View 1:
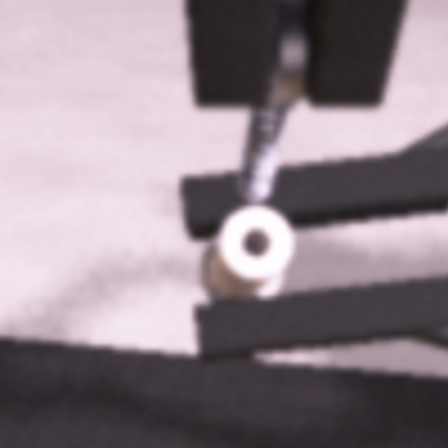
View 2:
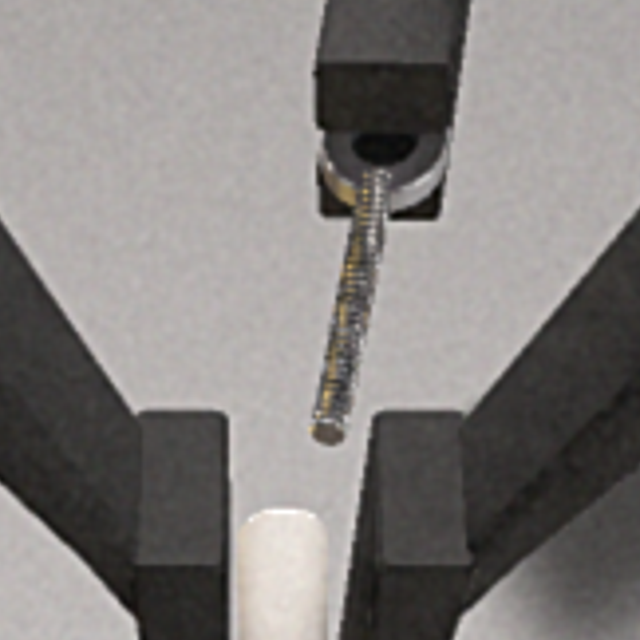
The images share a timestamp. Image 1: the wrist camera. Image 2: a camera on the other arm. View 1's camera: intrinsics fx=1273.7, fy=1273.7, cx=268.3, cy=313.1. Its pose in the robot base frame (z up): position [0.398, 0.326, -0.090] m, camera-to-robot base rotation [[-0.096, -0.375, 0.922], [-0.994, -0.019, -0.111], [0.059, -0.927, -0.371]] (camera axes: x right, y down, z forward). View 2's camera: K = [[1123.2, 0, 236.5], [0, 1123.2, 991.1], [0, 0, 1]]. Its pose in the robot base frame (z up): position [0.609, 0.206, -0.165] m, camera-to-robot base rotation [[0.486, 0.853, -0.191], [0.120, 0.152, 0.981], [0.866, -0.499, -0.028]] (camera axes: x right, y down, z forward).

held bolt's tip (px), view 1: (253, 185)
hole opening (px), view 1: (256, 242)
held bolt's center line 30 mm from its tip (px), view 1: (280, 59)
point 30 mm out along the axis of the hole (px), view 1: (286, 189)
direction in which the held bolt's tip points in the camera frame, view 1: [-0.10, 0.31, 0.95]
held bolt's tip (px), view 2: (328, 435)
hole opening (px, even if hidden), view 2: (283, 532)
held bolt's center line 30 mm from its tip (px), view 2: (377, 182)
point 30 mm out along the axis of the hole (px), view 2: (281, 268)
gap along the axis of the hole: 11.5 mm
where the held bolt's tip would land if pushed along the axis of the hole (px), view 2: (329, 538)
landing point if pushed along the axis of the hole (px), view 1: (244, 206)
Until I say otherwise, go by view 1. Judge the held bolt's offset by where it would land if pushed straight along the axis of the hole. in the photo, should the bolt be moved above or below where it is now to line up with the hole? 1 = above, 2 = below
2
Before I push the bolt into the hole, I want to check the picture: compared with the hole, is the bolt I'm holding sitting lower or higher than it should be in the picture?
higher
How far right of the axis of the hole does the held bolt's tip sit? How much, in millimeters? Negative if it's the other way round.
-1.6
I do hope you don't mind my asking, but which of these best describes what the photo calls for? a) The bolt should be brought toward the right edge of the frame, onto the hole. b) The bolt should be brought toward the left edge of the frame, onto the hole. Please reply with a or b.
a
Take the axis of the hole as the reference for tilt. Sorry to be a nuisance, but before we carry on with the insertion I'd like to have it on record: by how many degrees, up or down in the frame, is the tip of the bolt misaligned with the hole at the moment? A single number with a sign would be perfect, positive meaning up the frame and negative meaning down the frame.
-11°
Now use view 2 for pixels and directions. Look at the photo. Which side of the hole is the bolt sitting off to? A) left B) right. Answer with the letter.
B
